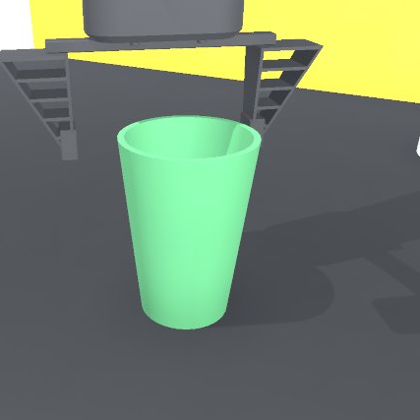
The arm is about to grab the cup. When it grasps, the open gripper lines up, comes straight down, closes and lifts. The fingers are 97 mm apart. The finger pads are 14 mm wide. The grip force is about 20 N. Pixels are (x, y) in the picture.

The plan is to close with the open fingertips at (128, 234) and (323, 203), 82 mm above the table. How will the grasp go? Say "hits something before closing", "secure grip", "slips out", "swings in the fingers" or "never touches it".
never touches it
